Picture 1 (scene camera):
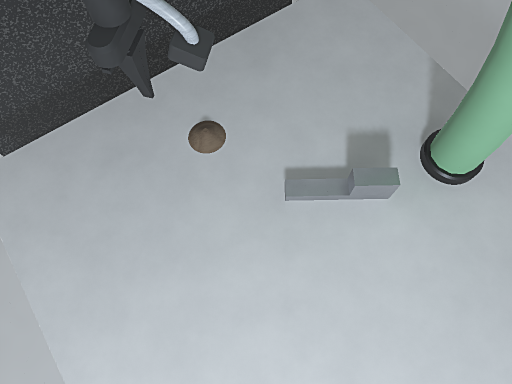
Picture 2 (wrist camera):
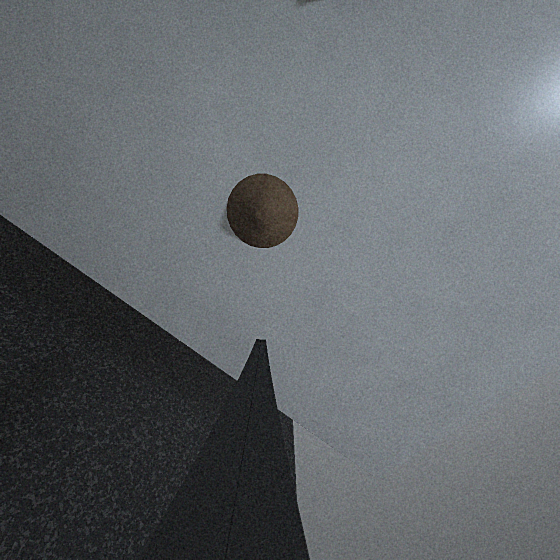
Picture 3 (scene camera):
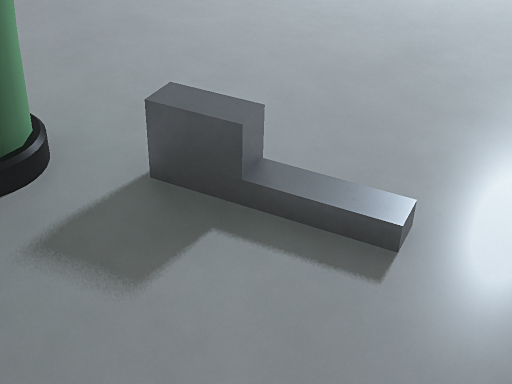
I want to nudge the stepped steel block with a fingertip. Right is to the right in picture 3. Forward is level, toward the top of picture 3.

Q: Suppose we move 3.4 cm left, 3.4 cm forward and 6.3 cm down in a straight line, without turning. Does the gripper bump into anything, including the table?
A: No.
